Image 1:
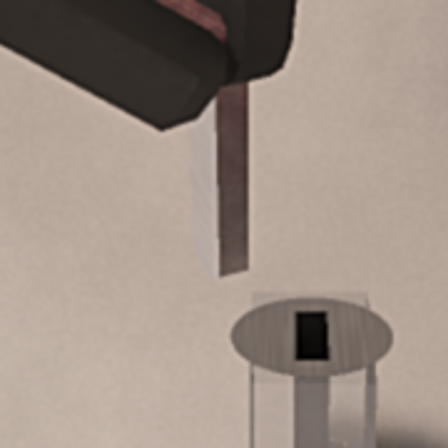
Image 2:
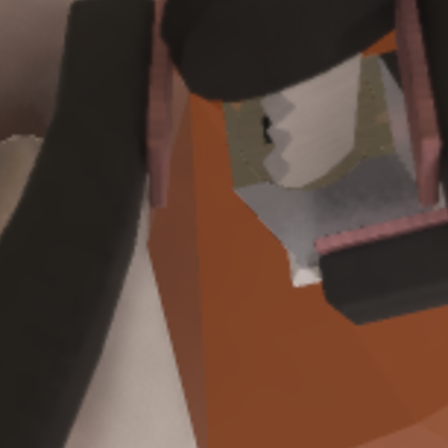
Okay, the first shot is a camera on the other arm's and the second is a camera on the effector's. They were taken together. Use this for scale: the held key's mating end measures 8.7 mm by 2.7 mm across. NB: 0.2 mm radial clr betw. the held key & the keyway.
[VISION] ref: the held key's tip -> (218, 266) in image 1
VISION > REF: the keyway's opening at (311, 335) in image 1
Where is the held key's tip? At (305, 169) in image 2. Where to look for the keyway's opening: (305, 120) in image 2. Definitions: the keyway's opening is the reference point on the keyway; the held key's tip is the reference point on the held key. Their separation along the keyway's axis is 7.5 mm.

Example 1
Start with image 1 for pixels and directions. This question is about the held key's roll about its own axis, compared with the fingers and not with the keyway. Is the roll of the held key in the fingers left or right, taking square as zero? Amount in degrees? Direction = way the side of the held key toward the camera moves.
27 degrees right
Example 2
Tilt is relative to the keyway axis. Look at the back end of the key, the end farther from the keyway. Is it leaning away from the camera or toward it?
Toward it
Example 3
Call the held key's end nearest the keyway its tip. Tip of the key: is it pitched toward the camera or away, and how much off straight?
Away, 17°
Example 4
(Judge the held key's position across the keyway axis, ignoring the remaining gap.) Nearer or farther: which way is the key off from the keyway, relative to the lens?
Nearer
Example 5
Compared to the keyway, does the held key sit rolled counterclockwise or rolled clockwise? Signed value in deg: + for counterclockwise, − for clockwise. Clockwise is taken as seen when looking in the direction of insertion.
21
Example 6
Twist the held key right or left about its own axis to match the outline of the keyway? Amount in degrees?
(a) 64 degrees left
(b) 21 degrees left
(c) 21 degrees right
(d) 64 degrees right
b
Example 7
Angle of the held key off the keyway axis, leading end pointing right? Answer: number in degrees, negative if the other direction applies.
0
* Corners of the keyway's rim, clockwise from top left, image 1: (294, 312), (327, 312), (329, 360), (295, 360)
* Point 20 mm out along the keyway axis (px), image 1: (313, 129)
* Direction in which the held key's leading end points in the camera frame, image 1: [0.04, 0.71, 0.70]
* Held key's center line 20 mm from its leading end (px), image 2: (308, 76)
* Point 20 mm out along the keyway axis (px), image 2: (246, 41)
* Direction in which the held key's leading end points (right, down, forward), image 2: [0.07, 0.57, 0.82]
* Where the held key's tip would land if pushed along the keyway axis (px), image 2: (326, 196)
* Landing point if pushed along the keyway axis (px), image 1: (219, 340)
